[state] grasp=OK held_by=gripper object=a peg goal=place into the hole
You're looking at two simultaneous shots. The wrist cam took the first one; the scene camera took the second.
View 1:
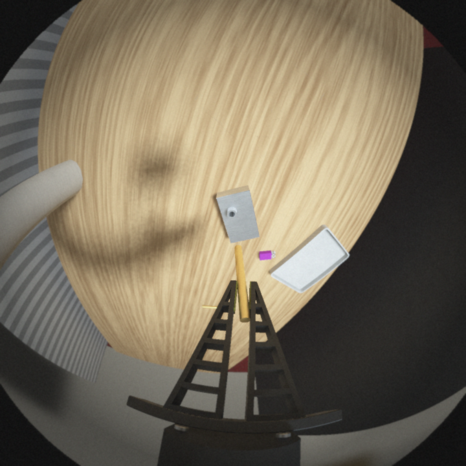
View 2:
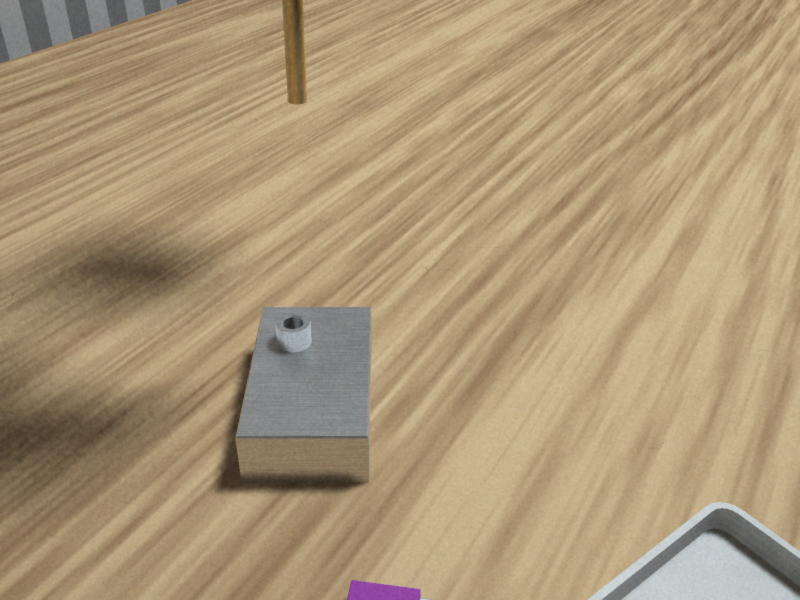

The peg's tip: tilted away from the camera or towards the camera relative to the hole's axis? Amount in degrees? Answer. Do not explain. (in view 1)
0°
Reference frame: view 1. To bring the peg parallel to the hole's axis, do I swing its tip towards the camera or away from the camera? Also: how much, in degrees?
0°
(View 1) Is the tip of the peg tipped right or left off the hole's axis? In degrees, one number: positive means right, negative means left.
-1
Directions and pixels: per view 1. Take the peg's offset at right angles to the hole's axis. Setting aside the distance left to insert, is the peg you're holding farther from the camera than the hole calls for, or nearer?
Nearer
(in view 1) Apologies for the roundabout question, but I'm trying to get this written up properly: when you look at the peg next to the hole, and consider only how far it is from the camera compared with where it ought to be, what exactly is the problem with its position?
It's too close to the camera
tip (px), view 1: (238,247)
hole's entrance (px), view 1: (232,214)
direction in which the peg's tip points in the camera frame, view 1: [-0.05, -0.54, 0.84]
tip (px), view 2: (297,100)
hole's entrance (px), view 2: (292,321)
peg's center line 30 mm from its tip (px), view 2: (292,9)
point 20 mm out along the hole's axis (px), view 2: (289,279)
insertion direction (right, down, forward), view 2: [-0.02, 0.81, 0.58]
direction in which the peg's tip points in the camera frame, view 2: [-0.03, 0.81, 0.58]
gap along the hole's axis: 85.8 mm
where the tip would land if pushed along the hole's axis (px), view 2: (310,307)
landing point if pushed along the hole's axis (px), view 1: (234,207)
